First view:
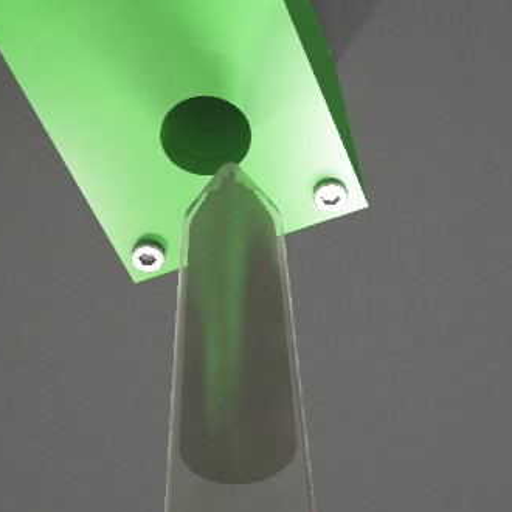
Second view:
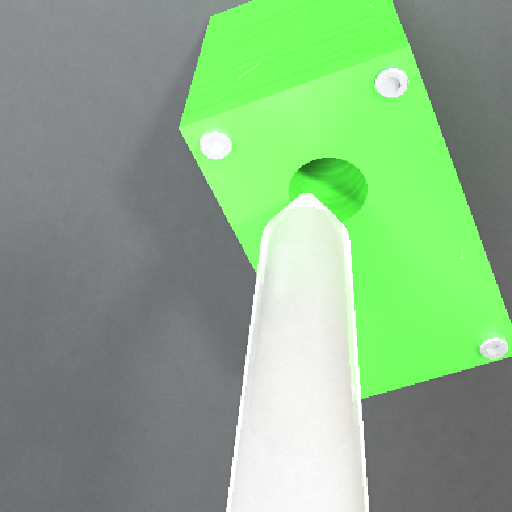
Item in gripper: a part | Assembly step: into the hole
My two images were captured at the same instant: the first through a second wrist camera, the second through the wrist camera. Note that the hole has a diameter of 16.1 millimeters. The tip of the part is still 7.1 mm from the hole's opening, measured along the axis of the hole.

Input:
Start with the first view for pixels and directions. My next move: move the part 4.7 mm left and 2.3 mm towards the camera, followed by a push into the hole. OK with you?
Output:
Not yet. Tilt the part's tail end 3 degrees left and 4 degrees towards the camera, pivoting on its tip. Then make that move, and guide it straight in.
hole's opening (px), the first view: [205, 136]
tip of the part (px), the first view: [230, 171]
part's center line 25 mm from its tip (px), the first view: [233, 281]
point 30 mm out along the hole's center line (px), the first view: [194, 246]
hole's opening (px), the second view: [328, 191]
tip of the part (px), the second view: [306, 201]
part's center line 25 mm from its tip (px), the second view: [304, 287]
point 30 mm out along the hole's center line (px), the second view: [337, 299]
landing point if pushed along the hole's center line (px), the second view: [306, 180]
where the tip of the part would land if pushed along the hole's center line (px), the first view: [231, 149]
